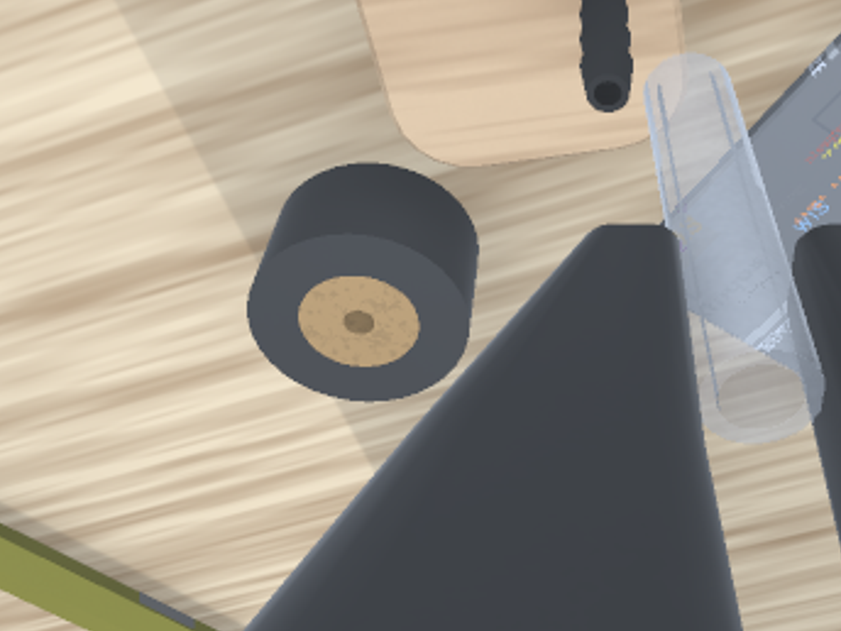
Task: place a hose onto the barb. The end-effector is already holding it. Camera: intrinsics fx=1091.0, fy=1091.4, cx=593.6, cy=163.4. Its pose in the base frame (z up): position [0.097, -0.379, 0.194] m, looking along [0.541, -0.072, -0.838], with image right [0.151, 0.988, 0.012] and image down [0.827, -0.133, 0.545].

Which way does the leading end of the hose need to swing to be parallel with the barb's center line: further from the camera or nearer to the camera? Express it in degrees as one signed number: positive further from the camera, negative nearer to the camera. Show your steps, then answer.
If it were straight, the hose would be seen about 30° from end-on
It's seen about 30° from end-on
Its back end leans 30 - 30 = 0°
Answer: 0
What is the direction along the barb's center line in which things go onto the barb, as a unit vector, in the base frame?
[0.00, 0.00, -1.00]
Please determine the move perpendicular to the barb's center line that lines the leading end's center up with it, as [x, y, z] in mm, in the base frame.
[-0.4, -8.8, 0.0]
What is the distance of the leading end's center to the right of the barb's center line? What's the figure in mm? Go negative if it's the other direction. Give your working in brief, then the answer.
Leading end at [687, 90], barb at [607, 93]
Gap along the axis ≈ 1.1 mm
Pushed straight on, it lands at [686, 86]
Its miss has a component of 78.9 px to the right
Scale that way ≈ 8.97 px/mm
Offset = 78.9 / 8.97 = 8.8 mm
Answer: 8.8
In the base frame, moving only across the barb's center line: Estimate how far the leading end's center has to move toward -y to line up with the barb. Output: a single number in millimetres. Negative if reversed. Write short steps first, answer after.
Move to the right ≈ -8.8 mm, along [0.03, 1.00, 0.00]
Move further from the camera ≈ -0.2 mm, along [1.00, -0.03, 0.00]
y: -8.8 × 1.0 + -0.2 × -0.03 = -8.8 mm
Answer: 8.8
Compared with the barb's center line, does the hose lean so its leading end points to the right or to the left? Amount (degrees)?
left, 2°
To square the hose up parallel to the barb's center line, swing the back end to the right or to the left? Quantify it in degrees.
left, 2°
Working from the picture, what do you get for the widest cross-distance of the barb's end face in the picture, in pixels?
44 px
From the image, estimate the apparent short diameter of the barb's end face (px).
38 px
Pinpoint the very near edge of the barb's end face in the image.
[605, 74]
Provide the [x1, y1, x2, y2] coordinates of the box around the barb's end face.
[586, 74, 629, 112]
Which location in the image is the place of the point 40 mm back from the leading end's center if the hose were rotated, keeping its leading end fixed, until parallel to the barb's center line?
[729, 335]
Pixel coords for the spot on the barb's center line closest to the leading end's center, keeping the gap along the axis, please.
[608, 98]
